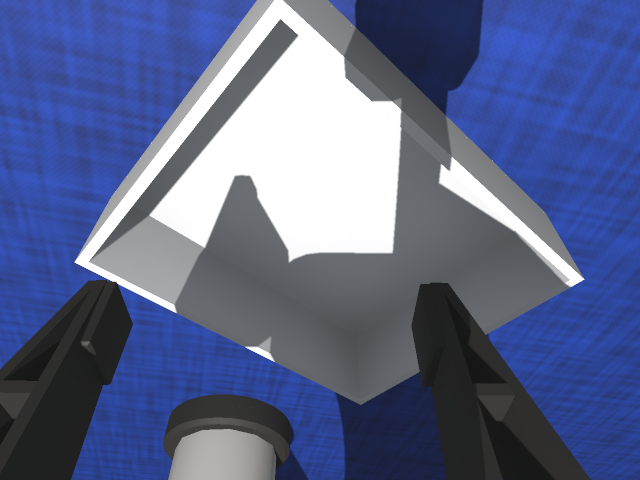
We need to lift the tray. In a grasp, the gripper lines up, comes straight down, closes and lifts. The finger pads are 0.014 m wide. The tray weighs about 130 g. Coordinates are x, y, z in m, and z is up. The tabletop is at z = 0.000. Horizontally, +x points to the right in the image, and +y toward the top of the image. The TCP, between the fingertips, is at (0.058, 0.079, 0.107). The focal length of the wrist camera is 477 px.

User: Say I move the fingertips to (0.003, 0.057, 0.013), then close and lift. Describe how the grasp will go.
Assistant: It's held firmly, and lifts cleanly.
